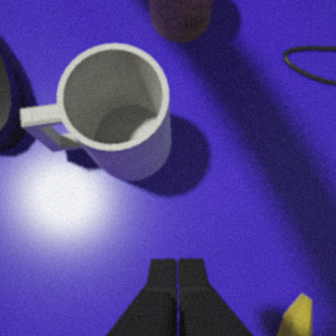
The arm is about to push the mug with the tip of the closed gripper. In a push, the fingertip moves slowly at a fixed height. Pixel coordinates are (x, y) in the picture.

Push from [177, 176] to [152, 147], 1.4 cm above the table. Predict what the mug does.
It slides, and turns counterclockwise by about 15° (seen from above).
